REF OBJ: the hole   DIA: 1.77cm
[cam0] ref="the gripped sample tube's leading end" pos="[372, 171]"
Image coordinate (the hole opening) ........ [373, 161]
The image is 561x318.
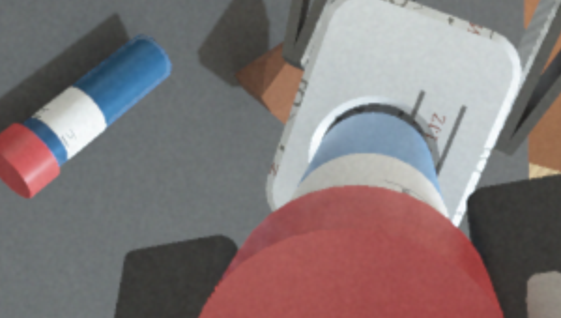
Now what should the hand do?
It's lined up and straight, so push it straight in.
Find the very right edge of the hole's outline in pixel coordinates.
[431, 162]
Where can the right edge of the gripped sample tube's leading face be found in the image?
[426, 172]
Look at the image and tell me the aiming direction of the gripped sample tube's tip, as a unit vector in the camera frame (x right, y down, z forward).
[0.12, -0.27, 0.95]
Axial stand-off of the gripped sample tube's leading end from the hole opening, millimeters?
Can't tell exactly when looking along the axis: probably 4 to 17 mm. A side view would settle it.
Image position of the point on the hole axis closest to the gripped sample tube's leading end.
[372, 172]
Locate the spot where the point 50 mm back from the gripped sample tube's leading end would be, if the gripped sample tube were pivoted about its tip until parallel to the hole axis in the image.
[360, 292]
